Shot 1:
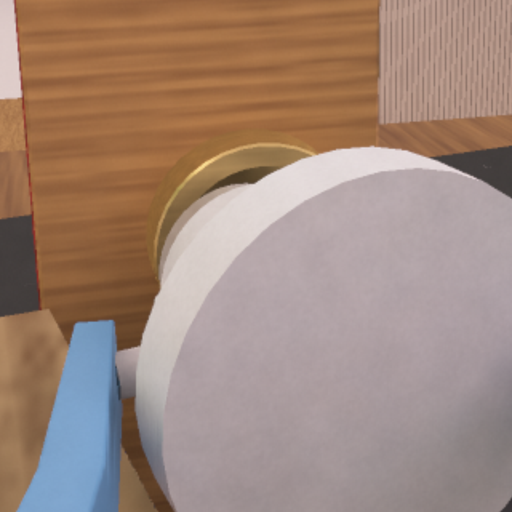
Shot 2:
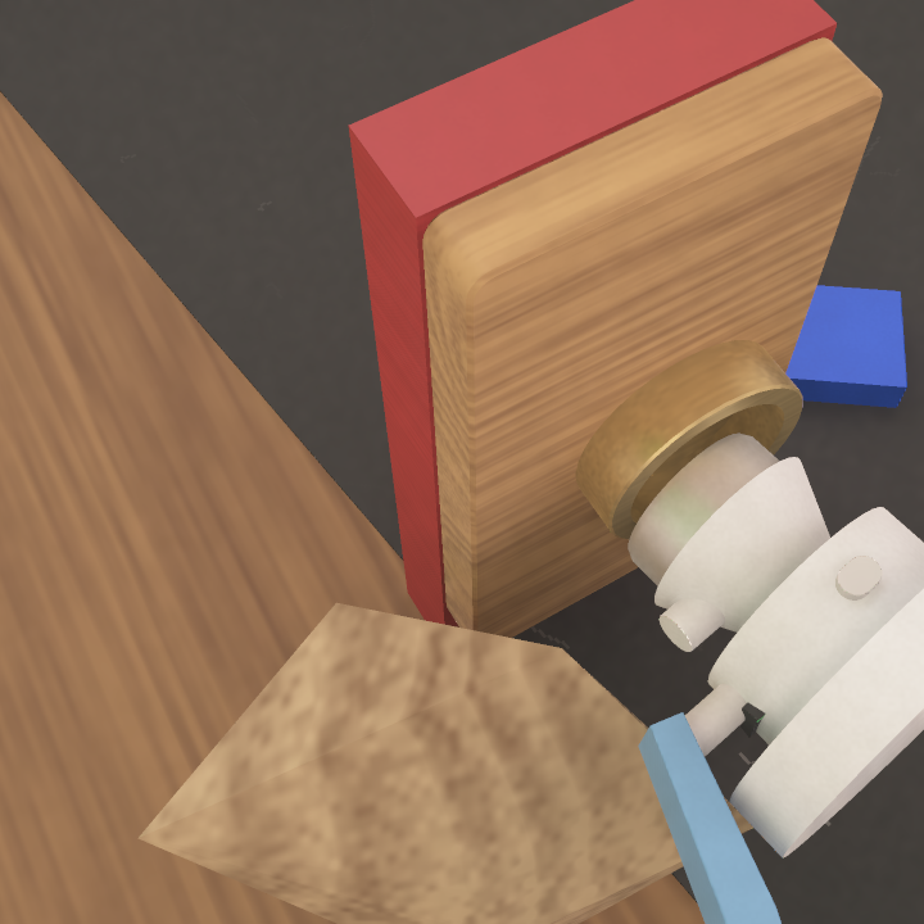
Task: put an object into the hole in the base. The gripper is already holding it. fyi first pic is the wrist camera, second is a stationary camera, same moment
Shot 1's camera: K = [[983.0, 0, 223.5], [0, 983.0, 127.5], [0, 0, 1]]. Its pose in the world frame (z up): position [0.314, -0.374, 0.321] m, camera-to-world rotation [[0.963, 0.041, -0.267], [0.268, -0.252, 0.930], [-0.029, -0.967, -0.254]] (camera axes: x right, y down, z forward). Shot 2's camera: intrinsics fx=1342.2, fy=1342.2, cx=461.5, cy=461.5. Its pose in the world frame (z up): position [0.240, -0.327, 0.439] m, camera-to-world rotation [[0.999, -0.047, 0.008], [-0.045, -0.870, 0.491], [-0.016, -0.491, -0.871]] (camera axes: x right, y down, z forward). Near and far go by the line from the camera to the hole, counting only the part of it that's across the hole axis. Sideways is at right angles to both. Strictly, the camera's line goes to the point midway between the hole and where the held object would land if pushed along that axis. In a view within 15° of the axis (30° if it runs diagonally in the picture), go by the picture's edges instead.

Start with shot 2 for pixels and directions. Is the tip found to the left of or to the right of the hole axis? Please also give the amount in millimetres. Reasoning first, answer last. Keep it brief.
Tip at (687, 494), hole at (707, 467)
Gap along the axis ≈ 2.2 mm
Pushed straight in, it lands at (679, 483)
Its miss has a component of 33.0 px to the left
Scale that way ≈ 6.72 px/mm
Offset = 33.0 / 6.72 = 4.9 mm
Final answer: left, 4.9 mm

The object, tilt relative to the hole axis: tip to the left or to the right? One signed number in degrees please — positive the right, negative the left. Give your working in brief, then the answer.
Tip at (687, 494)
30 mm back along its center line: (839, 637)
If it were straight, that would be at (811, 658)
The difference has a component of 34.3 px to the right
At about 7.21 px/mm, that's 34.3 / 7.21 = 4.8 mm
Its back end leans asin(4.8 / 30) = 9° that way, so its tip points to the left
Final answer: -9

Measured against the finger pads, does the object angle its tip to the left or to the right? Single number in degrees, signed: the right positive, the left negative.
-18
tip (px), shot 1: (233, 259)
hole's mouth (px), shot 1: (262, 248)
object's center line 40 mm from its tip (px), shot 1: (360, 372)
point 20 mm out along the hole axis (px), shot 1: (297, 299)
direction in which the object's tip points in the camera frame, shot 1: [-0.37, -0.22, 0.90]
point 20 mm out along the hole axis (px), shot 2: (788, 571)
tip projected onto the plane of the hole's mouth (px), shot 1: (230, 254)
